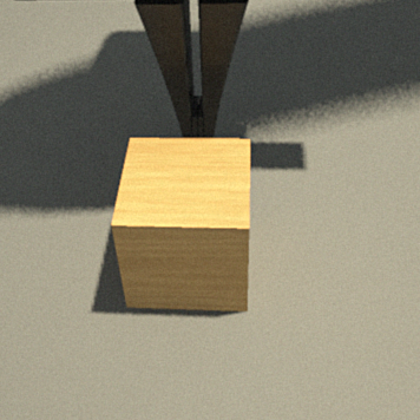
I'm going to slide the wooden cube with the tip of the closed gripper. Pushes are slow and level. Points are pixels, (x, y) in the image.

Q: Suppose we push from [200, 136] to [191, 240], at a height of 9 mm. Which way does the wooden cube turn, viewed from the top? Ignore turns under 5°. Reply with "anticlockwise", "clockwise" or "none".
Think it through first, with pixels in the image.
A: In the image, it goes mostly down.
The center of mass is at [188, 223]. Projected to the push's height, it's at [189, 246].
The push's line passes through the center of mass.
Pushing down, through the center of mass, slides it with almost no turn.
Answer: none
